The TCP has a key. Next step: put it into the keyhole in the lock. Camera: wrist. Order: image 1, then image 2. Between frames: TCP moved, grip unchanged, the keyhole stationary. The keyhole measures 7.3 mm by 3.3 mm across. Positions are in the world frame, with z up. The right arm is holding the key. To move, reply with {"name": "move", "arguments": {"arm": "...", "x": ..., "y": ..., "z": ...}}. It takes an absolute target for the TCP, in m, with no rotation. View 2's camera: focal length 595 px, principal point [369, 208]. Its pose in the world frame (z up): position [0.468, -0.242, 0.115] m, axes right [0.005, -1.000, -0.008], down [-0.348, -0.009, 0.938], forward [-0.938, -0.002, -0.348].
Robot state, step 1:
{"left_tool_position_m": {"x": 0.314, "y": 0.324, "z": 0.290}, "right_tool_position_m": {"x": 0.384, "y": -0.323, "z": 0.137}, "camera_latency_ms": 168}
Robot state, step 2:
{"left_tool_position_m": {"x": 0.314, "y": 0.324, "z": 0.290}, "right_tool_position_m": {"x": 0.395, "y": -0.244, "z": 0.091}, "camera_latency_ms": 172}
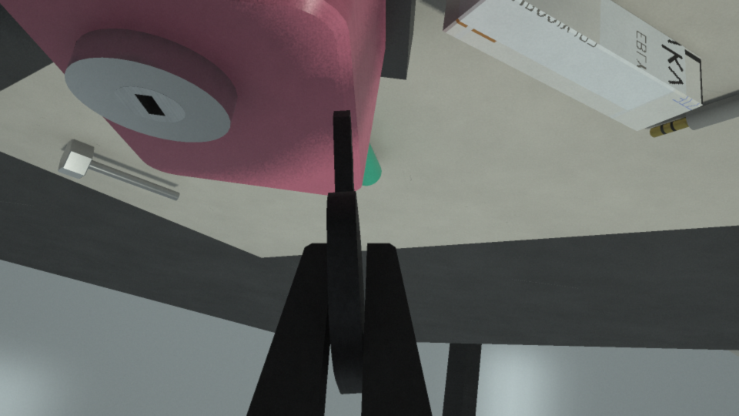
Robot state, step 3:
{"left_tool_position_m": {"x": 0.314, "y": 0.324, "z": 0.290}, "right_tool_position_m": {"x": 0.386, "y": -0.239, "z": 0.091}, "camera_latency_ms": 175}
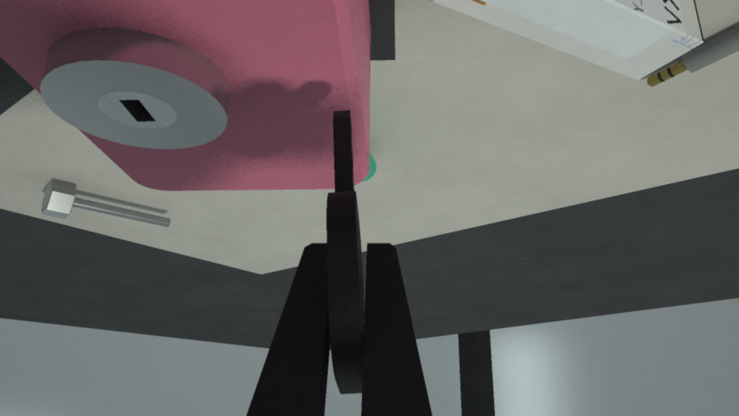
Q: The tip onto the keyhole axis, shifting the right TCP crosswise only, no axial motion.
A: {"name": "move", "arguments": {"arm": "right", "x": 0.383, "y": -0.204, "z": 0.091}}
